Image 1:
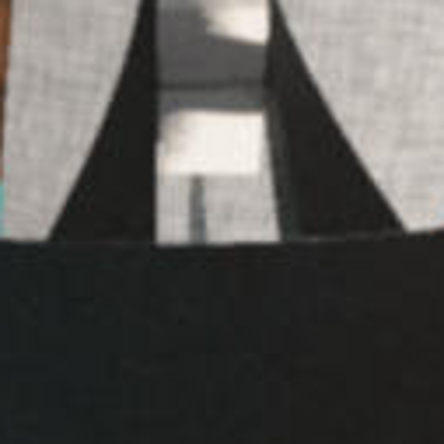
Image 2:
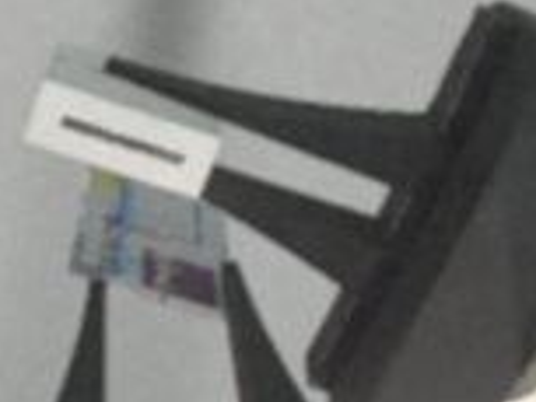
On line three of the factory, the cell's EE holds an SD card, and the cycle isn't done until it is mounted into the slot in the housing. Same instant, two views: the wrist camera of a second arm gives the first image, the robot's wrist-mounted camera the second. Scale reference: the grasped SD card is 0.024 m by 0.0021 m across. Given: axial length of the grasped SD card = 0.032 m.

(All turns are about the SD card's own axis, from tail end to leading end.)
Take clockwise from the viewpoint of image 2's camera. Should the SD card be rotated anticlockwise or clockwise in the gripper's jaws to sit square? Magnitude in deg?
anticlockwise, 21.5°
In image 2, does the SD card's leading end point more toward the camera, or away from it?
away
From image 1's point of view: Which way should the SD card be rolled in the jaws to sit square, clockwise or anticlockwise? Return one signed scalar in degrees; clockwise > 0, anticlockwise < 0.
21.5
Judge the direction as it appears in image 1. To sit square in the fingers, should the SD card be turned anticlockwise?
no
